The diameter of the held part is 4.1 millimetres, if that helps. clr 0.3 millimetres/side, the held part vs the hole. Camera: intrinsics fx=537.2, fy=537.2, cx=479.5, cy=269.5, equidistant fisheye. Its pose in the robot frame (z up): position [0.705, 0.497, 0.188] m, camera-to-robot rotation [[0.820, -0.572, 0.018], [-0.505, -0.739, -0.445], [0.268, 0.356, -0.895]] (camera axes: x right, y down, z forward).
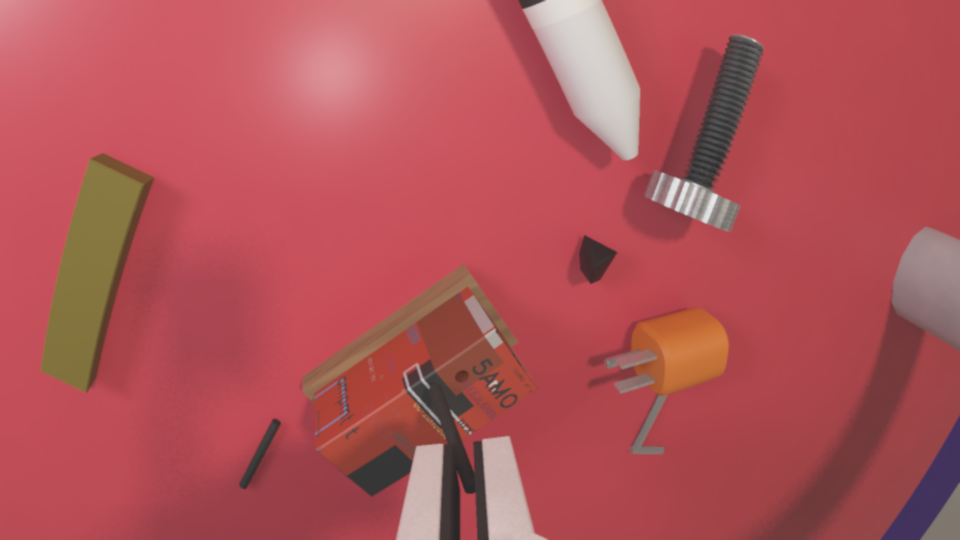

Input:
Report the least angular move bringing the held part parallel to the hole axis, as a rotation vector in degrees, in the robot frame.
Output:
[-5, 2, 0]
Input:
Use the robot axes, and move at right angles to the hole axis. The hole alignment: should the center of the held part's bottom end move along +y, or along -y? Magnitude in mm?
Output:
4.4 mm -y
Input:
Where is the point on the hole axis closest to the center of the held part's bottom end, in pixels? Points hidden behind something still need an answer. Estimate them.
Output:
(464, 382)
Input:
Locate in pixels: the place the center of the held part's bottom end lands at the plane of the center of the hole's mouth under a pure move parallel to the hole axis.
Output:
(433, 382)
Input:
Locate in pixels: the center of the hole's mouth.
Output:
(462, 376)
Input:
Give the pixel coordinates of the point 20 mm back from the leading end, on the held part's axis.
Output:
(450, 431)
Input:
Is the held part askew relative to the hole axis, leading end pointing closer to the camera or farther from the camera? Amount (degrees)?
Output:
5.7° closer
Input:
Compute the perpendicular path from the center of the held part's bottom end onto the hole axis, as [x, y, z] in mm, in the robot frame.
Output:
[8.5, -4.4, 0.0]
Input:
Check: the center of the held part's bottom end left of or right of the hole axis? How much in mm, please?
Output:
9.3 mm left
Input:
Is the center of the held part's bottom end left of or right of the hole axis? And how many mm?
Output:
9.3 mm left
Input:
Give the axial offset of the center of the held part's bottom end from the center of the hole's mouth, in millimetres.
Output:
3.6
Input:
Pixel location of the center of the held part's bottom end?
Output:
(435, 388)
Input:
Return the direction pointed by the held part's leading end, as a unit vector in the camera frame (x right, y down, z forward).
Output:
[-0.28, -0.44, 0.85]
